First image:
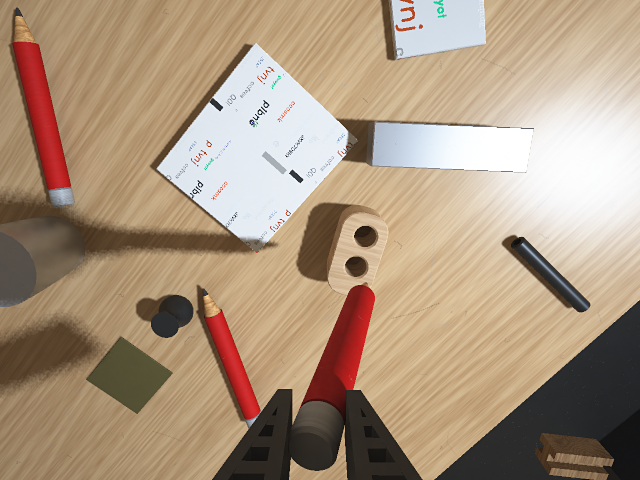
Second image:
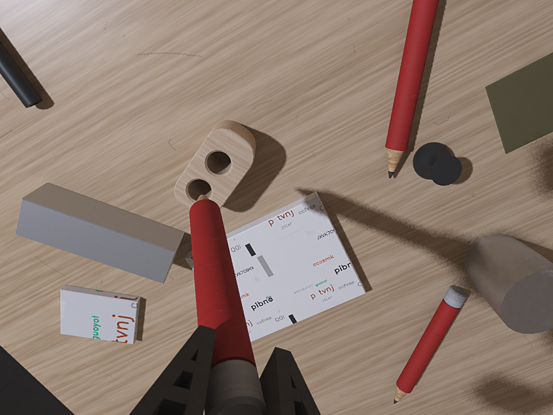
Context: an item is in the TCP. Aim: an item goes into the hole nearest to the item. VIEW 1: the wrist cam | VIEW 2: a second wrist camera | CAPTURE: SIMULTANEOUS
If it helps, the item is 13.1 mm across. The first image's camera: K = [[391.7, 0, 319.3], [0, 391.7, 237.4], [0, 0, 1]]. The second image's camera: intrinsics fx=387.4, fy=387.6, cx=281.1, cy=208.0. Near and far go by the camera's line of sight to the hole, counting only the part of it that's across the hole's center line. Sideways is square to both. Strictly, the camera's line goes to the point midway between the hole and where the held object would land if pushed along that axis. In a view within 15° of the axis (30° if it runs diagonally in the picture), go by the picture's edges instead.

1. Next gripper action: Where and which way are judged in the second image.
Tilt the item's back end 13° left, pivoting on its leading end. Shift the item 2 mm right and 5 mm toward the camera. Then push it straight in.
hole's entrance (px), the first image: x=355, y=267
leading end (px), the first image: x=366, y=283
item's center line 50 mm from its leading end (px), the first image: x=351, y=327
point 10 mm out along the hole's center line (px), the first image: x=357, y=272
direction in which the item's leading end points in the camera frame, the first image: [0.23, -0.25, 0.94]
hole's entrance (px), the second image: x=218, y=163
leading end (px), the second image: x=202, y=194
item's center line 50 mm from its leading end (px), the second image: x=211, y=252
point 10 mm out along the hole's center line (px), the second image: x=216, y=168
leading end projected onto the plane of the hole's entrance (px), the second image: x=213, y=169
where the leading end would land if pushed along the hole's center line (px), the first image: x=359, y=260
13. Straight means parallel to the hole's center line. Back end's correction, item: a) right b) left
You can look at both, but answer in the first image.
a
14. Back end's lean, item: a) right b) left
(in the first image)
b
